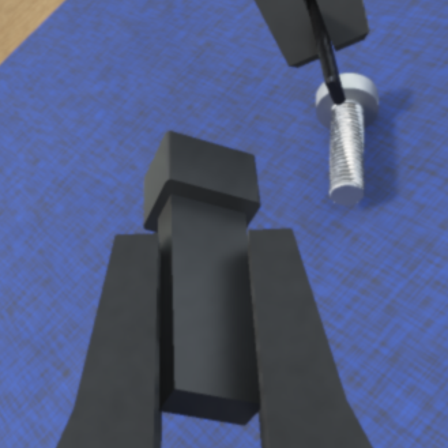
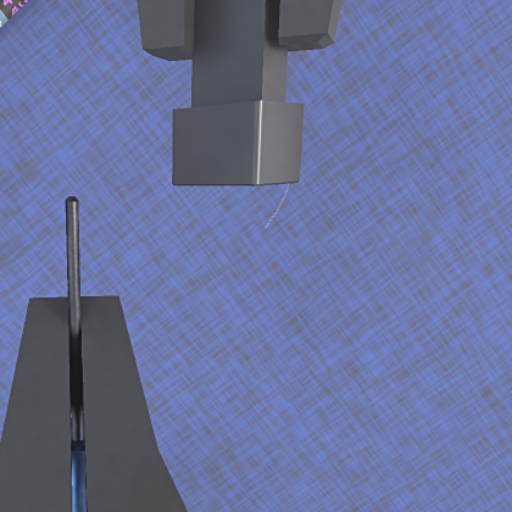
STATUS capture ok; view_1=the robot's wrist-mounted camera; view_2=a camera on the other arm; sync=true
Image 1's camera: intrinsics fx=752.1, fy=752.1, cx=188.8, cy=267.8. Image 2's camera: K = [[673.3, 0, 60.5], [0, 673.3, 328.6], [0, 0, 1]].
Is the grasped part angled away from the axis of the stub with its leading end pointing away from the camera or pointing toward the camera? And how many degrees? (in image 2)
toward, 1°
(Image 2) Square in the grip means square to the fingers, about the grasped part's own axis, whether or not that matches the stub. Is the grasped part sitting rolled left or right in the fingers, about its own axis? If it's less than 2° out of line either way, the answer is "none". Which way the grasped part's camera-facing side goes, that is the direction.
left
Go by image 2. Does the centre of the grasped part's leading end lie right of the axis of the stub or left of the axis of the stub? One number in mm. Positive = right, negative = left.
+27
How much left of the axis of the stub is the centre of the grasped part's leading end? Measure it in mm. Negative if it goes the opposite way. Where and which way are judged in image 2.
-27
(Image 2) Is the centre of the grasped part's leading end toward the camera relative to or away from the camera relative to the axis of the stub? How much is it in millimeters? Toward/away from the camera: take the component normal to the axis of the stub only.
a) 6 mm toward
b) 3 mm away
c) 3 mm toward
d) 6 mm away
d
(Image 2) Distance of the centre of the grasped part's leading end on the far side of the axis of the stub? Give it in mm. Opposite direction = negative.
+6
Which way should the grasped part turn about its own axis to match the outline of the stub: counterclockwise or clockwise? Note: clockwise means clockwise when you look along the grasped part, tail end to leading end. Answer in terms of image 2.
clockwise
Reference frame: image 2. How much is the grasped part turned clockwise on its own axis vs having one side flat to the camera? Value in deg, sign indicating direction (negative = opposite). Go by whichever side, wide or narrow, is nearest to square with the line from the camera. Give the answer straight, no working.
+35
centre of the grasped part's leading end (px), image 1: (198, 167)
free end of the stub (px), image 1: (335, 93)
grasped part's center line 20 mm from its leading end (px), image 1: (203, 249)
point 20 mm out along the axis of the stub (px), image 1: (355, 173)
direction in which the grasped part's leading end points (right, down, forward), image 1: [-0.03, -0.77, 0.64]
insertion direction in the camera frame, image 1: [-0.02, -0.76, 0.65]
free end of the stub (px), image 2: (71, 197)
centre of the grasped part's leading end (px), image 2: (234, 184)
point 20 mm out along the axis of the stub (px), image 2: (68, 68)
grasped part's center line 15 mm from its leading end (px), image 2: (237, 90)
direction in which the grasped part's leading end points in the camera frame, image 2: [0.03, 0.97, 0.24]
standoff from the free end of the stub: 1 mm
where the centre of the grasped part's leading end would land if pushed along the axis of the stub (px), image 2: (234, 191)
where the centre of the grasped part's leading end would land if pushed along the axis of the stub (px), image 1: (198, 163)
